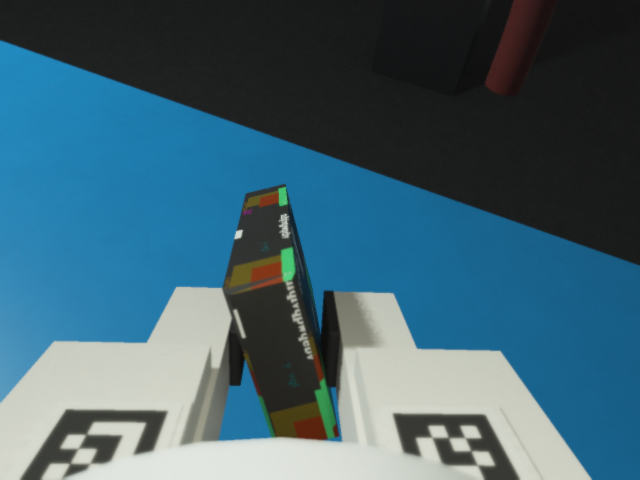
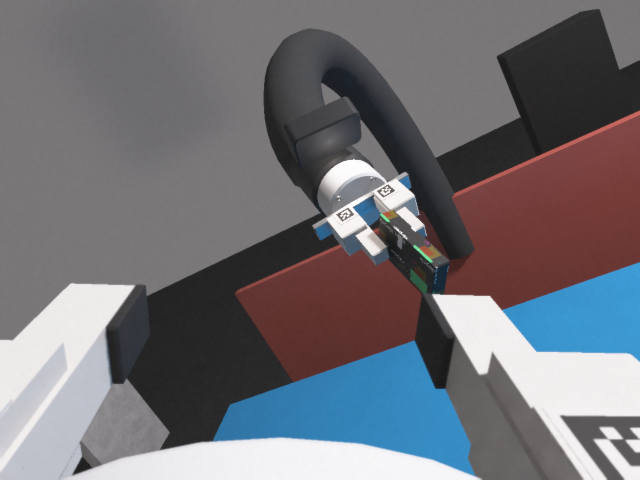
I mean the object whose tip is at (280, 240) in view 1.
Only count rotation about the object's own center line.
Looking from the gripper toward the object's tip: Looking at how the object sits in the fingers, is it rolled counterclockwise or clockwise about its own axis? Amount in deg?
16° counterclockwise
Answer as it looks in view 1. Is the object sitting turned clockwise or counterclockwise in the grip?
Counterclockwise
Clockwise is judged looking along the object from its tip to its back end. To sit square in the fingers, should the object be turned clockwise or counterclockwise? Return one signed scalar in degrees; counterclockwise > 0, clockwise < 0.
16
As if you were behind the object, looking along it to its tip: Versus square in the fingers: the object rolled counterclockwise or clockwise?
Counterclockwise
